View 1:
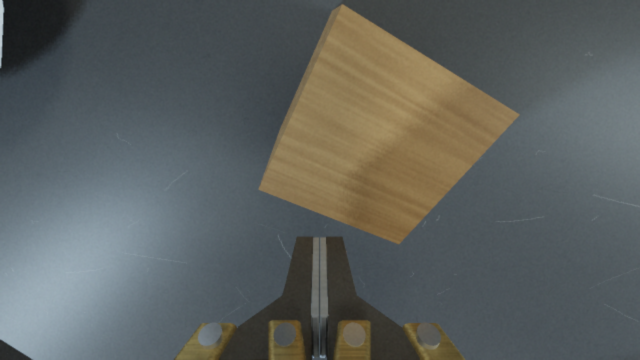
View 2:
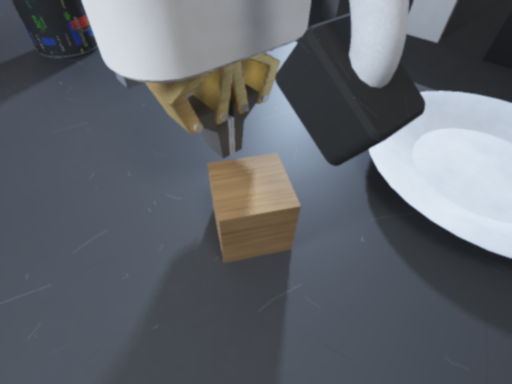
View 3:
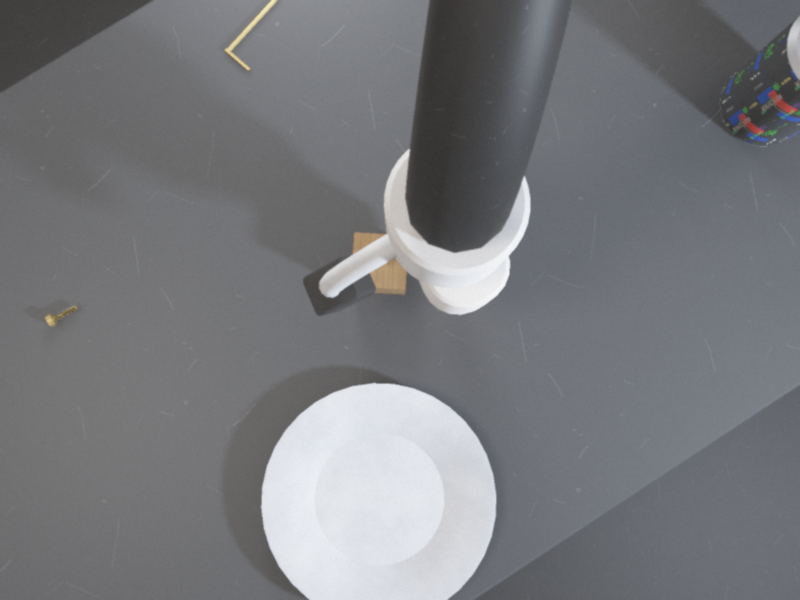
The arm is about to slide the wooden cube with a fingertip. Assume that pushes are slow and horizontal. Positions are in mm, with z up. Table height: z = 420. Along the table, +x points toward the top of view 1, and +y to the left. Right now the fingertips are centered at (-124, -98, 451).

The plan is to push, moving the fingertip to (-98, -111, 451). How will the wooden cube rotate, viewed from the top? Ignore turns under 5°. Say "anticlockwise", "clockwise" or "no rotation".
anticlockwise
